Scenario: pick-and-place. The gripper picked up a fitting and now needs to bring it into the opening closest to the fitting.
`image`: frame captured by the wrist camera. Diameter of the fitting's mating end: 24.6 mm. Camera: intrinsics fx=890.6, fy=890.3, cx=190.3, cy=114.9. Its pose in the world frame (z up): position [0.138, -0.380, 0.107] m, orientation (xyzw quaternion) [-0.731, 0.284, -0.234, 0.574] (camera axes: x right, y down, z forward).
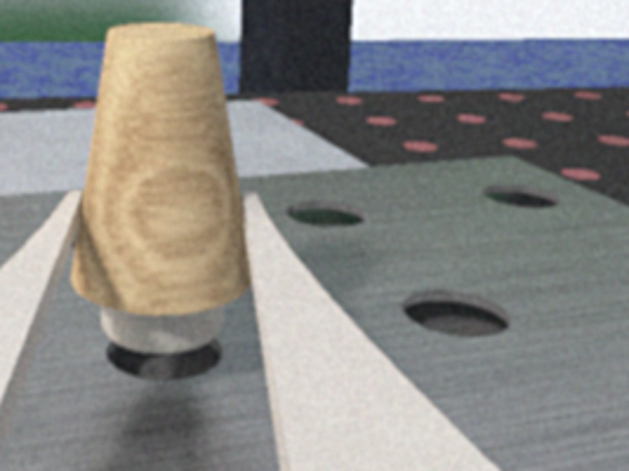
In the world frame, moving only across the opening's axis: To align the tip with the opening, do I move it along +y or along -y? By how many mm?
+y, 6.7 mm
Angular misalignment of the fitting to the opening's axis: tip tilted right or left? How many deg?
right, 1 degree
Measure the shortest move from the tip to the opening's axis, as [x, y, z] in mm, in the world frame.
[6.6, 6.7, 0.0]
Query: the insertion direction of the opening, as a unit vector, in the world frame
[0.00, 0.00, -1.00]
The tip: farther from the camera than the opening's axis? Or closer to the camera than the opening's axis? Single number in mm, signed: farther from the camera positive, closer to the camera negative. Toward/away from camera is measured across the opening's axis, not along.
-9.4
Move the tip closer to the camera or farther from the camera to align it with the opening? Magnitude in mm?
farther, 9.4 mm
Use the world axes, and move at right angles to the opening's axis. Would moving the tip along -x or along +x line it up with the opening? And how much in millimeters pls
+x, 6.6 mm
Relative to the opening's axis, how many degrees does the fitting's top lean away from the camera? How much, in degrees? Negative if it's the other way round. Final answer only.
0
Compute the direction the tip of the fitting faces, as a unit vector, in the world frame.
[0.01, 0.00, -1.00]
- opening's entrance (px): [164, 350]
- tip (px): [162, 324]
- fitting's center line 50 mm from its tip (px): [161, 81]
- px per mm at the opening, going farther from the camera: 2.3
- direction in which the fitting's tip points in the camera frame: [-0.01, 0.97, 0.24]
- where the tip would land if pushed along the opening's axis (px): [162, 373]
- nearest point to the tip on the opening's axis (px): [165, 304]
